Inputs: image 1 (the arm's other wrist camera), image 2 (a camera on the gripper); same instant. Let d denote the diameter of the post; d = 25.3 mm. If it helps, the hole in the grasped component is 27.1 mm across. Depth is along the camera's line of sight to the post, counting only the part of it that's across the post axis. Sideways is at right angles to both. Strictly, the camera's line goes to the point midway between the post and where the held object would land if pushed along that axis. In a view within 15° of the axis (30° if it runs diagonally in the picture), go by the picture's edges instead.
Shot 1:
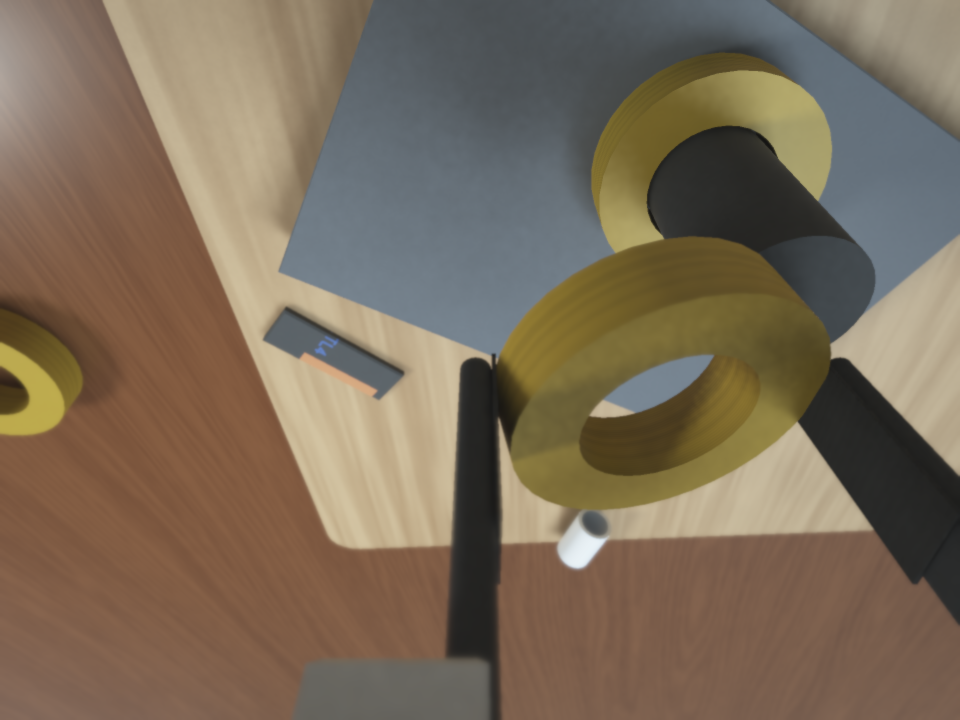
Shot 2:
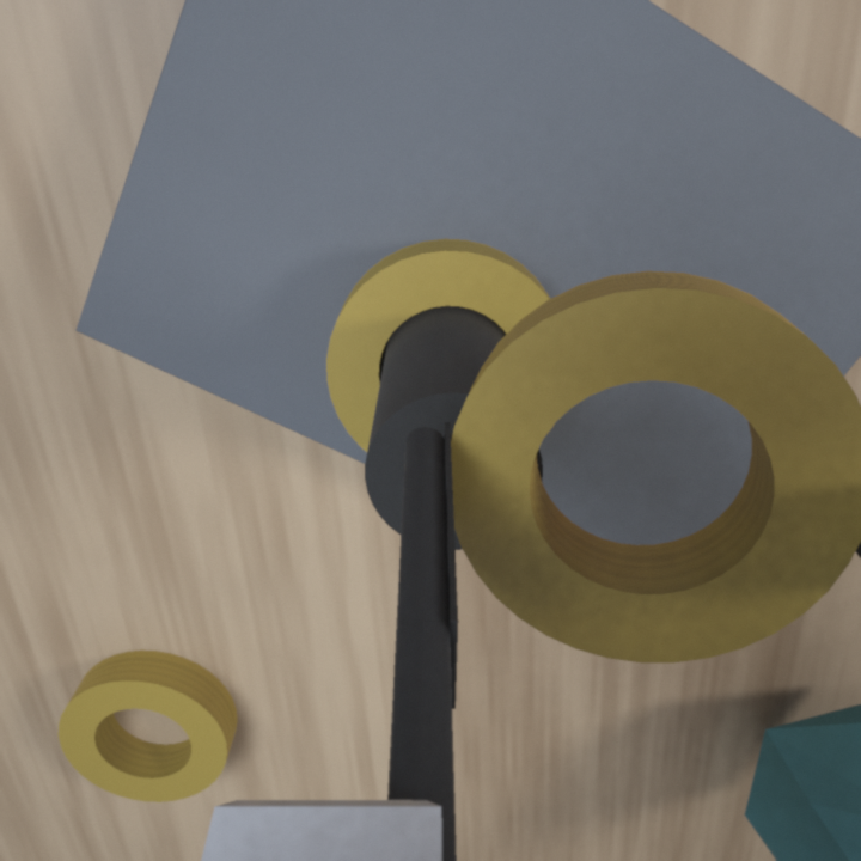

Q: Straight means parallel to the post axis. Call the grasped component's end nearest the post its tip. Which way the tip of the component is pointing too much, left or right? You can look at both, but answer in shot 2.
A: It points too much to the right.
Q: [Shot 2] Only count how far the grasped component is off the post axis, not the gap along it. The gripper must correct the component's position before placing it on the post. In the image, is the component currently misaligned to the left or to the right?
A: To the right
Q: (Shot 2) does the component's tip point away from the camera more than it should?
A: yes
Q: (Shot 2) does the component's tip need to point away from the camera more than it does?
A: no
